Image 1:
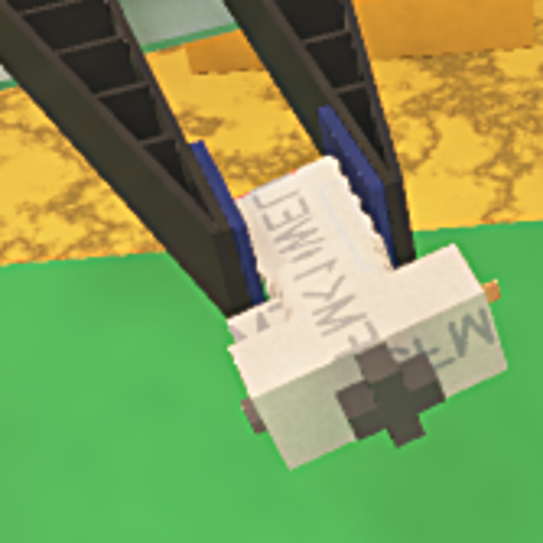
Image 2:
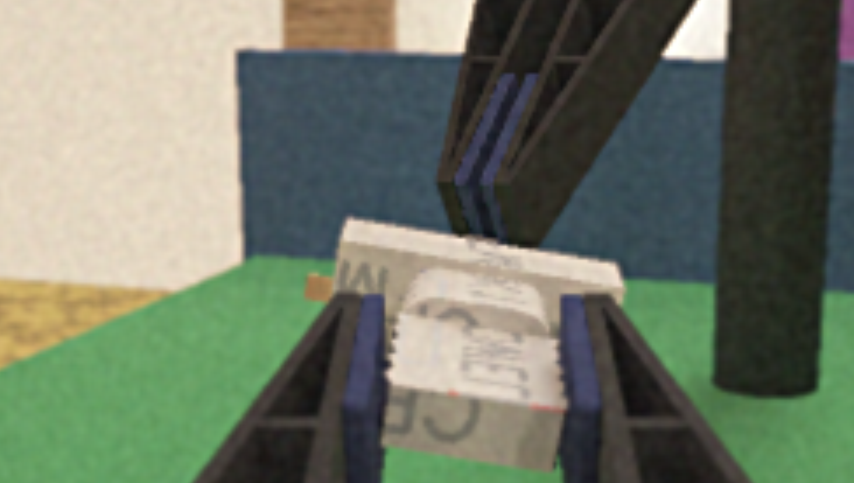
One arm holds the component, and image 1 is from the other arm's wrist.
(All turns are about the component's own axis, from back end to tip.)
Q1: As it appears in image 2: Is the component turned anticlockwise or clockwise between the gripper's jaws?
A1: clockwise

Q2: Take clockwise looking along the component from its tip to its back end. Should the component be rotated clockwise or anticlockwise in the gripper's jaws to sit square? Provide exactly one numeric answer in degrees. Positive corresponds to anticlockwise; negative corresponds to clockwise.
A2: -10

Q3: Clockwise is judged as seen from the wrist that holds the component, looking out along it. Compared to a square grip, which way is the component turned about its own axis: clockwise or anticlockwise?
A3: clockwise
